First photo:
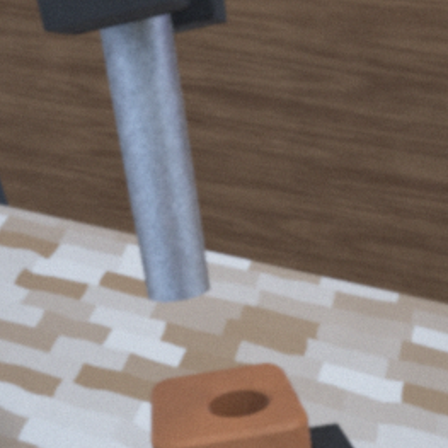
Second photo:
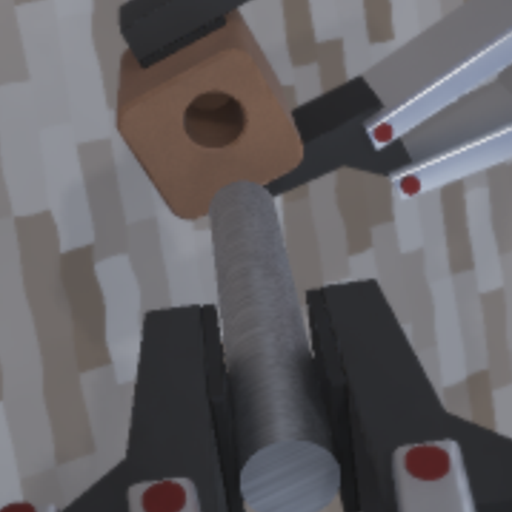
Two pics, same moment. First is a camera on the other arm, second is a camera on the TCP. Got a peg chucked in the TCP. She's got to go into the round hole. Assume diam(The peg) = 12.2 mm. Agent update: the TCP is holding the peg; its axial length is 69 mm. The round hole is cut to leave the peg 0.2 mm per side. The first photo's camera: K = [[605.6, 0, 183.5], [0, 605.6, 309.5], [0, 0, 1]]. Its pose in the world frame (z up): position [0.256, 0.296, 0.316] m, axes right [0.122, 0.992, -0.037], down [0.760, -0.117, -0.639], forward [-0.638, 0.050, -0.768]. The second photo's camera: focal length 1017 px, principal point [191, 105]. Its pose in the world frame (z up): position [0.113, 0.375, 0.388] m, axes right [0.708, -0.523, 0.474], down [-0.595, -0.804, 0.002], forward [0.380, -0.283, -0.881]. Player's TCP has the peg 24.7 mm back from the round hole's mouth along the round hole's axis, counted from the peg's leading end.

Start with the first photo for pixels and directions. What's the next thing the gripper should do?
Shift the peg 0.83 cm right. Then slide it straight in.
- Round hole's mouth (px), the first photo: [238, 400]
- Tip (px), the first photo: [179, 291]
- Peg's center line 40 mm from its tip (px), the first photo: [143, 71]
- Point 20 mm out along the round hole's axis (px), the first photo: [225, 308]
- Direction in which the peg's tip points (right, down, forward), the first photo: [0.15, 0.94, 0.30]
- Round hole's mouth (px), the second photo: [214, 121]
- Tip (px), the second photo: [242, 210]
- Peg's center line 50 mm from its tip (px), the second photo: [272, 380]
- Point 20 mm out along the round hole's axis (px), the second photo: [220, 163]
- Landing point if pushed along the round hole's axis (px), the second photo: [231, 154]
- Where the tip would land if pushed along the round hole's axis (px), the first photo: [197, 406]
